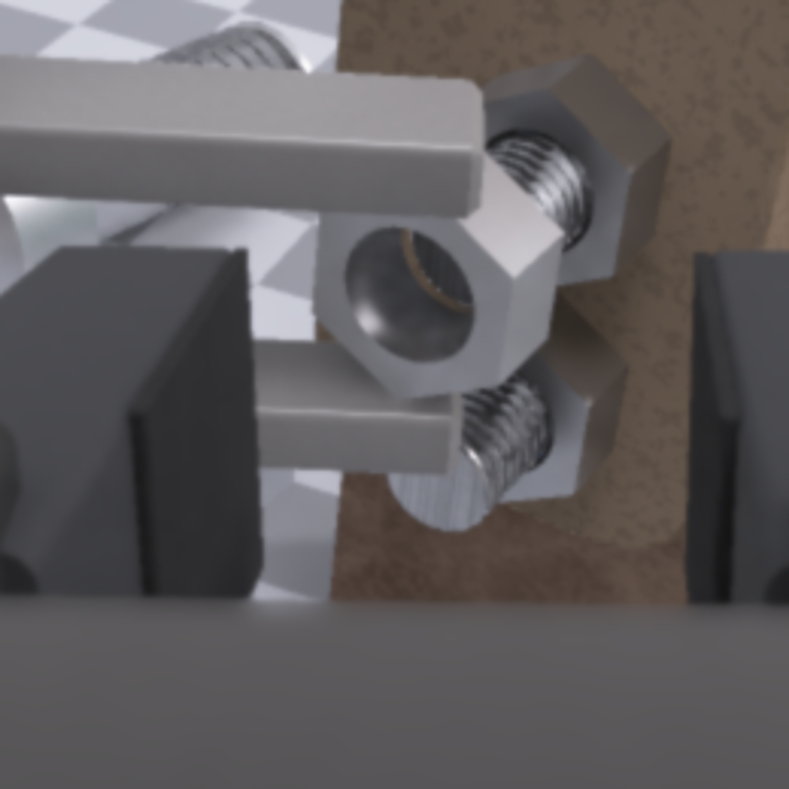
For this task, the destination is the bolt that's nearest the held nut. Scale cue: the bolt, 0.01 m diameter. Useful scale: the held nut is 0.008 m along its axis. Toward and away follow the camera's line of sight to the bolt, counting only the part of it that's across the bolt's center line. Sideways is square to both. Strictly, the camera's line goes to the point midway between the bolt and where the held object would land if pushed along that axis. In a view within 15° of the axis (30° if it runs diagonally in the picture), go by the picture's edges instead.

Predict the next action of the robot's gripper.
It's lined up and straight, so push it straight on.
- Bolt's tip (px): (464, 250)
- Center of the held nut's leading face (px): (463, 249)
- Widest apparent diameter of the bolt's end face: 127 px
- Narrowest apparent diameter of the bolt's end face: 99 px
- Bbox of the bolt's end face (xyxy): [409, 191, 520, 308]
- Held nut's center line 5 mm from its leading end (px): (432, 276)
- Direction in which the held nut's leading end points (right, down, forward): [0.45, -0.51, 0.74]
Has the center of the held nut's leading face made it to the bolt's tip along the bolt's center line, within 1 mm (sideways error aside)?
Yes
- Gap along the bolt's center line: 0.1 mm
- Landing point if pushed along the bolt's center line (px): (464, 249)
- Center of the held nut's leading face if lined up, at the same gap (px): (463, 251)
